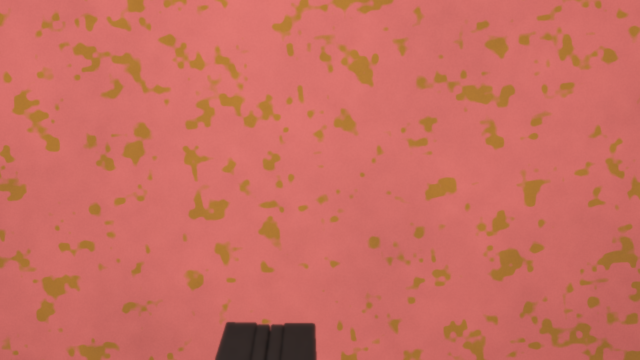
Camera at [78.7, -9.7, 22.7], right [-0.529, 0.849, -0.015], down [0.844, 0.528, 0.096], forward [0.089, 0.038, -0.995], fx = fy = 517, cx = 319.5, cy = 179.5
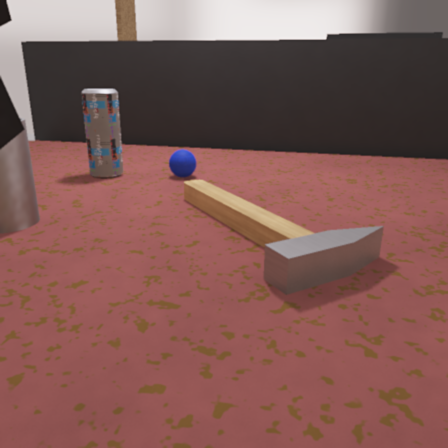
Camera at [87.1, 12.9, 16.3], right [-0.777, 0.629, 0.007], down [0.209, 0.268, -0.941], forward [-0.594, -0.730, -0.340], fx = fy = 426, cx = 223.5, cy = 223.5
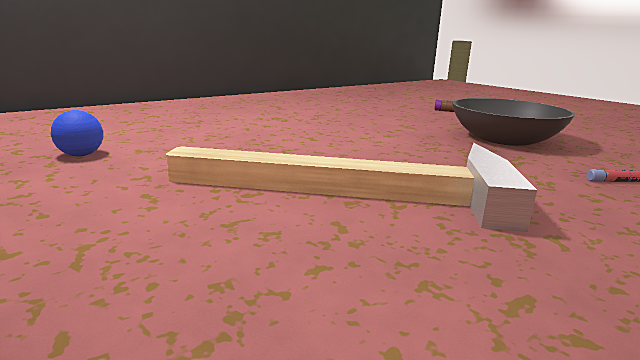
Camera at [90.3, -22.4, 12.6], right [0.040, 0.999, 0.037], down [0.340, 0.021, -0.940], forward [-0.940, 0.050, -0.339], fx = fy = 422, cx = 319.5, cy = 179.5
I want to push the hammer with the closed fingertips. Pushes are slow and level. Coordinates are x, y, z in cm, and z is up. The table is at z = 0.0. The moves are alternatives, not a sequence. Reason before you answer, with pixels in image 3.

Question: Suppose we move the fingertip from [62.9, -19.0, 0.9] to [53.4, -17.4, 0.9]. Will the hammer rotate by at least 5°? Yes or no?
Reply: Center of mass: [468, 183]
Path: [346, 204] to [353, 164]
Looking along the push, its line passes 9.3 cm left of the center of mass.
Pushing on the left turns it clockwise.
Answer: Yes

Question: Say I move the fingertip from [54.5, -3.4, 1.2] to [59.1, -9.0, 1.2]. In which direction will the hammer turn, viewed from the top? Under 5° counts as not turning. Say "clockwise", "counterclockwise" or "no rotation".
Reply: Center of mass: [468, 183]
Path: [507, 168] to [465, 184]
Looking along the push, its line passes 0.4 cm right of the center of mass.
The fingertip meets that side 32° from head-on, so it slides along it, and the force ends up right of the center of mass.
That turns it counterclockwise.
Answer: counterclockwise
